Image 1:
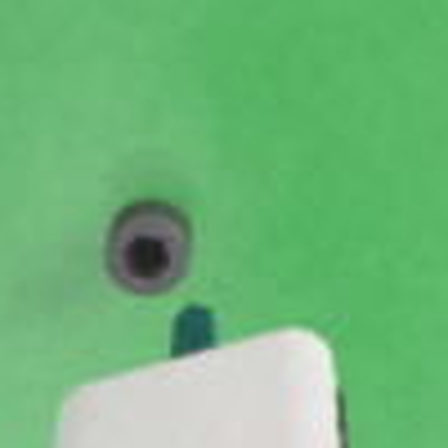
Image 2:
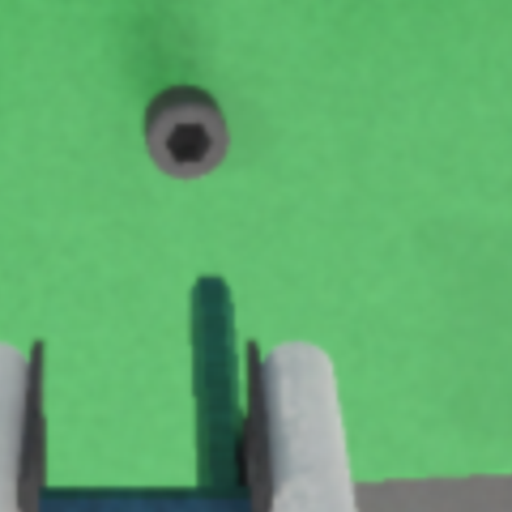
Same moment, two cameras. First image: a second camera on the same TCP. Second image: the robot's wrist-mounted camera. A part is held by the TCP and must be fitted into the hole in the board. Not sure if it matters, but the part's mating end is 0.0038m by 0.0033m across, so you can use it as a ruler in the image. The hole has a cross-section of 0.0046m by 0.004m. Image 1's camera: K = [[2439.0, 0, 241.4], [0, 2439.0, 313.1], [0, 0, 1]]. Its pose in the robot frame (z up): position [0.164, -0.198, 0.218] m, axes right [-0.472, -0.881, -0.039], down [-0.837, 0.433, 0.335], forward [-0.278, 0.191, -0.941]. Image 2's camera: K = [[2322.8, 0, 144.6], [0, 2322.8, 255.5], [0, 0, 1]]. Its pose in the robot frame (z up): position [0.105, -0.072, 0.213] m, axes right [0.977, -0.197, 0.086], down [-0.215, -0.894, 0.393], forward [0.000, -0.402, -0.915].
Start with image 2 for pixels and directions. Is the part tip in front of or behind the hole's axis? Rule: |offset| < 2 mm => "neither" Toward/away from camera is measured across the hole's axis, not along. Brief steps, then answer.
Image 2: tip at x=210, y=290, hole at x=188, y=143
Image 1: tip at x=195, y=321, hole at x=146, y=257
Let g be the gap along the axis, d the offset away from image 2's camera, and s the offset to the right in image 2
s ≈ -1.7 mm
In image 2 it looks 12.7 mm out along the axis: 0.36 g + 0.93 d + 0.01 s = 12.7
In image 1 it looks 4.1 mm out along the axis: 0.32 g - 0.68 d - 0.66 s = 4.1
Solving: g = 21.0 mm, d = 5.5 mm
Answer: Behind

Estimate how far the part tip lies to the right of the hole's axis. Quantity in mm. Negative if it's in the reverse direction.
-1.7

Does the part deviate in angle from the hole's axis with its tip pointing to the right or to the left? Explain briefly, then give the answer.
Tip at x=210, y=290
30 mm back along its center line: x=221, y=461
If it were straight, that would be at x=256, y=455
The difference has a component of 35.4 px to the left
At about 13.51 px/mm, that's 35.4 / 13.51 = 2.6 mm
Its back end leans asin(2.6 / 30) = 5° that way, so its tip points to the right
Answer: Right
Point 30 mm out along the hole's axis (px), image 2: x=227, y=271
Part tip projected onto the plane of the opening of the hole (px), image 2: x=185, y=200
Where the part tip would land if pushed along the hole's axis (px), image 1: x=208, y=243
